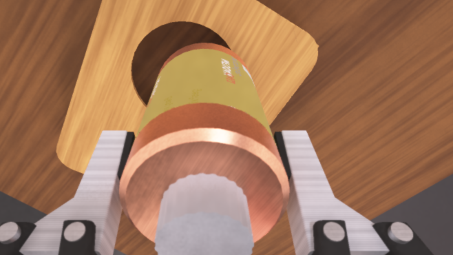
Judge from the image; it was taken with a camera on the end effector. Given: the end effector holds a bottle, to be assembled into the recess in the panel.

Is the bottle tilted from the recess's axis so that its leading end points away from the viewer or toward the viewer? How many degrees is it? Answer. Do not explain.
0 degrees
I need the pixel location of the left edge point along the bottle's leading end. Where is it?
(161, 86)
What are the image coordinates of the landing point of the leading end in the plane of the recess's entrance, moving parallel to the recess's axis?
(204, 84)
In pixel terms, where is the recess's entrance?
(184, 77)
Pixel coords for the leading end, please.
(204, 90)
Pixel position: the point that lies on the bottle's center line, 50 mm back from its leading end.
(204, 153)
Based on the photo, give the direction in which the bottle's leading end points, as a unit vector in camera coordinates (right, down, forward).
[0.00, -0.56, 0.83]
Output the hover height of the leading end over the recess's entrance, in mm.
7.1 mm
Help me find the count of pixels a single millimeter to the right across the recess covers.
2.1
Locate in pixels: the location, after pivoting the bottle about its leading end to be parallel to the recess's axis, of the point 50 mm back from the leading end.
(204, 153)
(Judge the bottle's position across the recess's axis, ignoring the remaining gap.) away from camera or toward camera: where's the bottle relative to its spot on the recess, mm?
away from camera, 2.3 mm
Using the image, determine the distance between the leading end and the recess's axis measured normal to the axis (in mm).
9.9 mm
